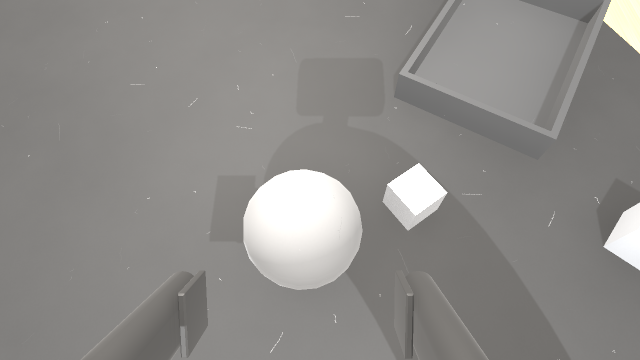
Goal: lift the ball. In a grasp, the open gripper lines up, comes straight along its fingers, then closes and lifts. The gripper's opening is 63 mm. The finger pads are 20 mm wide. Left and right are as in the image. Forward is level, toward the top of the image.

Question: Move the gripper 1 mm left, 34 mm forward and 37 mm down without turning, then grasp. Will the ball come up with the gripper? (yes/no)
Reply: yes

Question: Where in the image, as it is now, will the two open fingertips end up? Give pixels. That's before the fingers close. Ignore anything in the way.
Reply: (237, 238) and (373, 238)

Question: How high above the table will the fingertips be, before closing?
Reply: 33 mm

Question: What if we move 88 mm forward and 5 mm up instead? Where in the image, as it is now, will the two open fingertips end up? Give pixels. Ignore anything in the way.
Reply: (231, 86) and (377, 84)

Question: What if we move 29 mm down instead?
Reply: (226, 312) and (383, 312)

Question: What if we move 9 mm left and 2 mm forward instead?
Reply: (181, 290) and (366, 290)

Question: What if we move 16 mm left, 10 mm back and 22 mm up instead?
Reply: (123, 321) and (352, 321)

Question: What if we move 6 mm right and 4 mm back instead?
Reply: (224, 310) and (414, 310)

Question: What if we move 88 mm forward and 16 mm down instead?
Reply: (241, 115) and (373, 113)

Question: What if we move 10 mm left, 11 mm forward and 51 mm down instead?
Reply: (218, 294) and (353, 294)
